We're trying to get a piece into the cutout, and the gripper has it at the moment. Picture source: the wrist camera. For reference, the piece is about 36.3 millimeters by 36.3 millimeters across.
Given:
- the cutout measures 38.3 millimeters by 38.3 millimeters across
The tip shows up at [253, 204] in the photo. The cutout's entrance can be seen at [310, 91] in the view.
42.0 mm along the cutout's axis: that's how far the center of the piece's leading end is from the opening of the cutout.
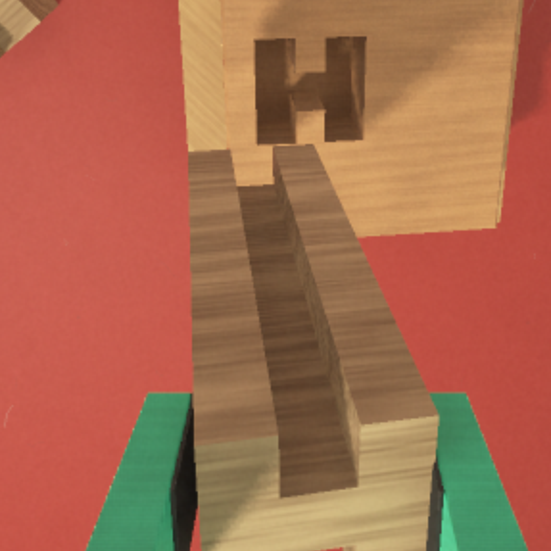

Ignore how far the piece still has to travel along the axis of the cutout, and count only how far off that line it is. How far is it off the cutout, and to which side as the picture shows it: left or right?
26.7 mm to the left
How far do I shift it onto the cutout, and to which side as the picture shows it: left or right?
26.7 mm to the right
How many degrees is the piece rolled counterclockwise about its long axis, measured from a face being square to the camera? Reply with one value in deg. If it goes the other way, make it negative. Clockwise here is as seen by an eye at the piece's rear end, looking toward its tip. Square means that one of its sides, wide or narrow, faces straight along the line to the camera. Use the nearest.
-9.1
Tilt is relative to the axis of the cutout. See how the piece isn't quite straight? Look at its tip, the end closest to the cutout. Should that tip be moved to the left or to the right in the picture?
Right
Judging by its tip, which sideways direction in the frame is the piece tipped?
Left
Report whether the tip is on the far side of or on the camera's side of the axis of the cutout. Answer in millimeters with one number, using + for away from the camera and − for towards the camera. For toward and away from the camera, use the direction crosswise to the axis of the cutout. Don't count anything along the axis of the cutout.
+15.2
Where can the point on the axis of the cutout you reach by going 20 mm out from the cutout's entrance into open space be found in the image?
[318, 110]
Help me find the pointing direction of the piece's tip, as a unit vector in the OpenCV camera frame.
[-0.17, -0.34, 0.93]
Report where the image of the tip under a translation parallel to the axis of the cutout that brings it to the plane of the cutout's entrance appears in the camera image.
[246, 149]
